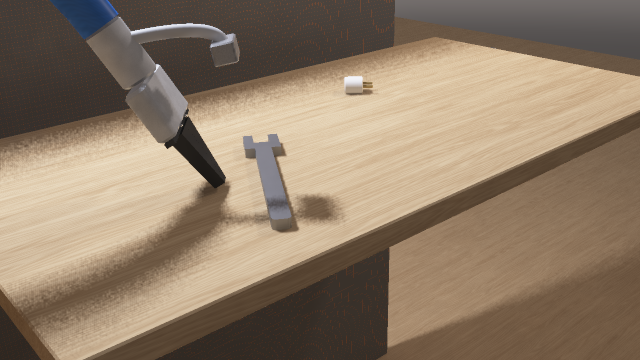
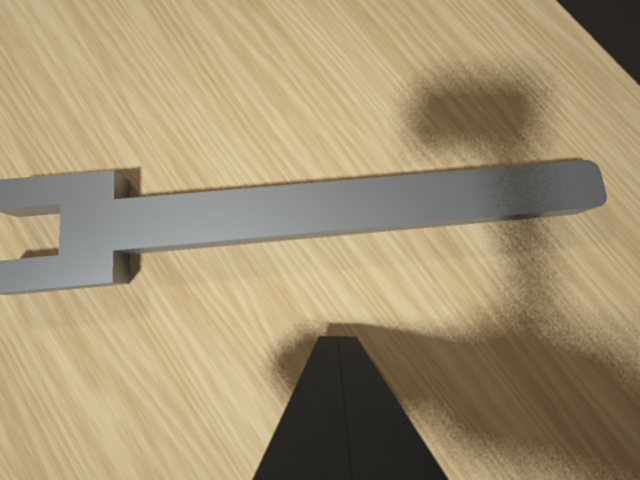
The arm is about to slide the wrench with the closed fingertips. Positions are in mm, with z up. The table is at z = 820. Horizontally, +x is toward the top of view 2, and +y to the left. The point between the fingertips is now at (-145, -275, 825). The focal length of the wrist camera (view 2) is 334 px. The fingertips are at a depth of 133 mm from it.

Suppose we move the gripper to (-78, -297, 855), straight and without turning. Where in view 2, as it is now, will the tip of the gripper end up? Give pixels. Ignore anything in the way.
(404, 159)

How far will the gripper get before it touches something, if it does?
All the way
